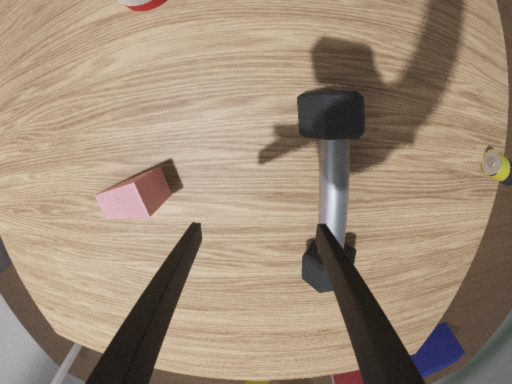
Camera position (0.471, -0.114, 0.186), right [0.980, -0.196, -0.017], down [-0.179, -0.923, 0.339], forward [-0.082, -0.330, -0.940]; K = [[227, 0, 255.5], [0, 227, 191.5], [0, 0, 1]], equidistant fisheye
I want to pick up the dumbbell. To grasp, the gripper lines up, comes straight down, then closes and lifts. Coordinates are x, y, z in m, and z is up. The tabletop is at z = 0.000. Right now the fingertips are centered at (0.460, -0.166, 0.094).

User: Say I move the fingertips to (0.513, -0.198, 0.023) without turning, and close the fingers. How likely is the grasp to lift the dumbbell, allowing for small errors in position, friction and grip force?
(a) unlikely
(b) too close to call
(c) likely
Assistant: b

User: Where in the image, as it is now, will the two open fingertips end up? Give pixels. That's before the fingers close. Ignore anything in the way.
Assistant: (298, 210) and (359, 209)

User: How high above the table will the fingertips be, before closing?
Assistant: 0.023 m

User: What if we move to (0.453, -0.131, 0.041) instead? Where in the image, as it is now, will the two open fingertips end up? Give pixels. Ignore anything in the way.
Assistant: (196, 144) and (278, 144)

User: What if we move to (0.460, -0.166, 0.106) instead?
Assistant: (195, 243) and (321, 244)
